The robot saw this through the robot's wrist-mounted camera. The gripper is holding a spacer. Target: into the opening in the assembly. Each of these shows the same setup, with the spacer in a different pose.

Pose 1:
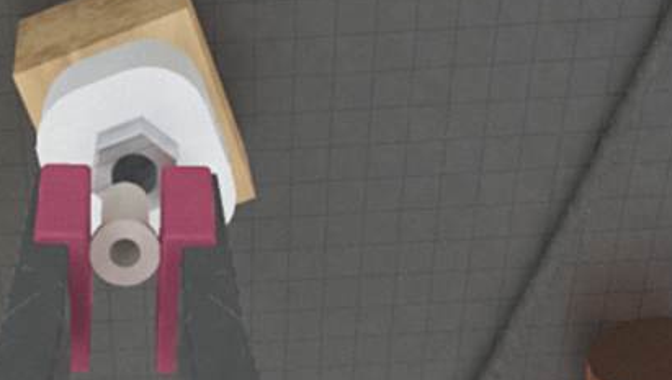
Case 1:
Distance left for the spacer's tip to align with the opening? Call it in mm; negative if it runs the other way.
-1.5
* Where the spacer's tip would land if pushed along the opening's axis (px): x=125, y=180
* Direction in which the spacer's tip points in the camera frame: [0.02, -0.43, 0.90]

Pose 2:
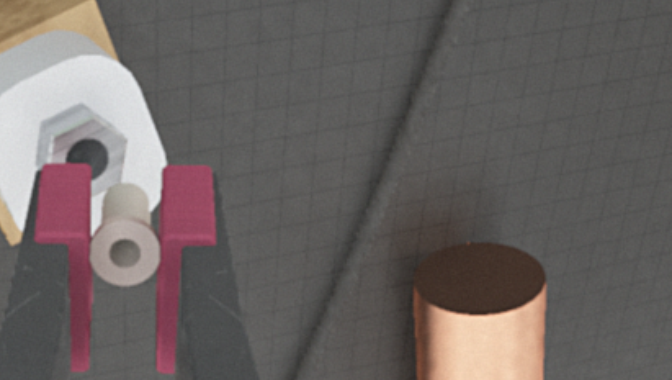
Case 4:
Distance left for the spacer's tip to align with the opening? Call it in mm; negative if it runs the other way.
0.0
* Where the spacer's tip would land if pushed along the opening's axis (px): x=87, y=160
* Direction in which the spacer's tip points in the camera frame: [0.03, -0.44, 0.90]

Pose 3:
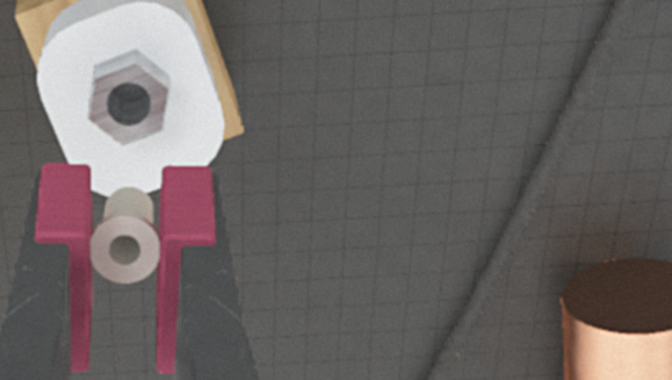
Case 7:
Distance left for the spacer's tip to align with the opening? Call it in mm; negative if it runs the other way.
+0.3
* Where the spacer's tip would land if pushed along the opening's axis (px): x=129, y=148
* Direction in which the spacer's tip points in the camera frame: [0.06, -0.38, 0.92]

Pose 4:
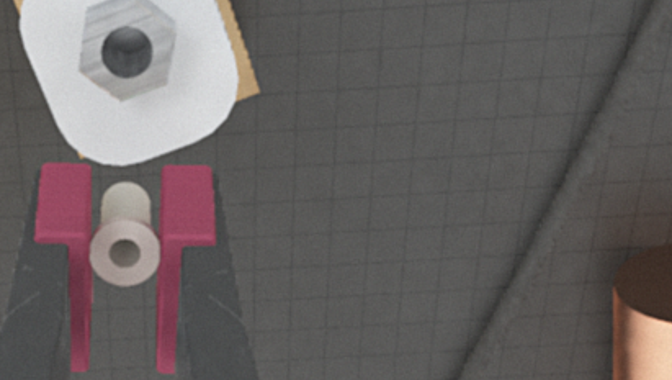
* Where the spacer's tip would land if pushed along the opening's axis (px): x=125, y=200
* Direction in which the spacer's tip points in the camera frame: [0.03, -0.44, 0.90]

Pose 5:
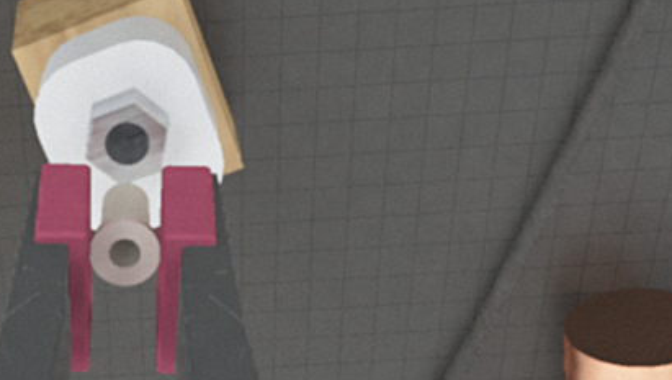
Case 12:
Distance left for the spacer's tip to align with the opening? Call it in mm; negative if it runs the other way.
-0.1
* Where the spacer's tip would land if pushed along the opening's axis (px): x=126, y=154
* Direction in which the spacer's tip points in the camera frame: [0.03, -0.44, 0.90]

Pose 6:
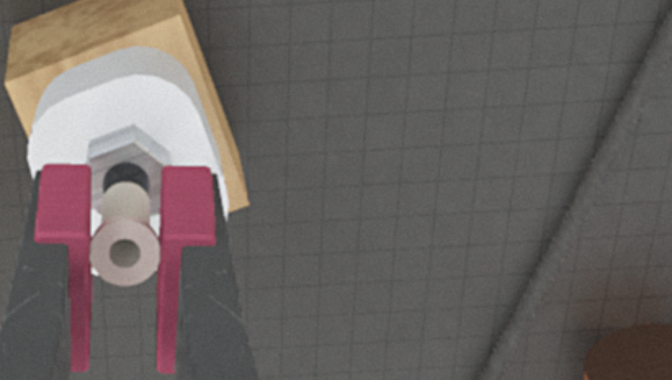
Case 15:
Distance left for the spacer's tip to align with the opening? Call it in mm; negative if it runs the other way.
0.0
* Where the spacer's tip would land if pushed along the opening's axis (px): x=126, y=185
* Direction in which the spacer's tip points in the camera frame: [0.03, -0.44, 0.90]
